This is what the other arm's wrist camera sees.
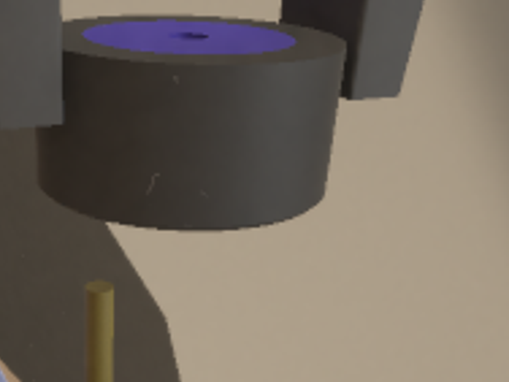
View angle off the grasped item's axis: 73°
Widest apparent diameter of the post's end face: 28 px
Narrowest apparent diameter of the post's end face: 12 px
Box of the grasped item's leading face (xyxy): [37, 145, 324, 233]
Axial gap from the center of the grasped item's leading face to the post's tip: 22.5 mm
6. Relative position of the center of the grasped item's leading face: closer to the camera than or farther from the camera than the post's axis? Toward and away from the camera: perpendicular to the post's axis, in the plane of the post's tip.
Closer
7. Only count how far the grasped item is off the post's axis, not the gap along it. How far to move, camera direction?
9.7 mm away from the camera.
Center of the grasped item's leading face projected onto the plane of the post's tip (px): (172, 312)
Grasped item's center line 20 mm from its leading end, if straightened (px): (187, 48)
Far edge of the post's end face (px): (100, 280)
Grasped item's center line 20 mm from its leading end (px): (187, 48)
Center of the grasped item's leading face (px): (179, 183)
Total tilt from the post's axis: 1°
